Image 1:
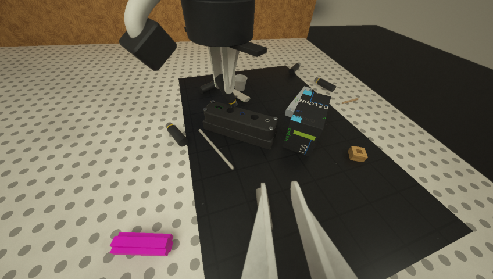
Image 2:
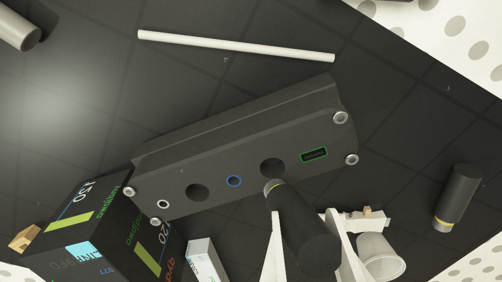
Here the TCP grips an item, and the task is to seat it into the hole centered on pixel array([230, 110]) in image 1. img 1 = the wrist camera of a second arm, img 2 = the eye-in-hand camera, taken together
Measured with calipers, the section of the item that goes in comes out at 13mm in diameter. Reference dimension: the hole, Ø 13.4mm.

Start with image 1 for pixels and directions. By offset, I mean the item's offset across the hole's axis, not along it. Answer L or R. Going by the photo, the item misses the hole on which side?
R

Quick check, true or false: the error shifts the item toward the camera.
False

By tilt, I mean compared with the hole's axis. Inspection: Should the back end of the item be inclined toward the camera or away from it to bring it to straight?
The back end should be inclined 4° away from the camera.

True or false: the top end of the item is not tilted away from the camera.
True

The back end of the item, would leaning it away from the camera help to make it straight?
Yes

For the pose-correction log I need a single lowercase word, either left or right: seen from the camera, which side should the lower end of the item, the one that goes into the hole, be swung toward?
left
